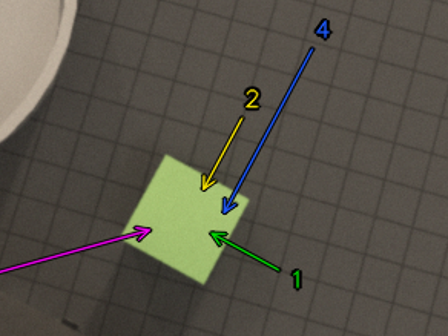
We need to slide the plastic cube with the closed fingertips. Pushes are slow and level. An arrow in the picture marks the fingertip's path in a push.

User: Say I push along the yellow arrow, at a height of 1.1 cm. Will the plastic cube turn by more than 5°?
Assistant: No.
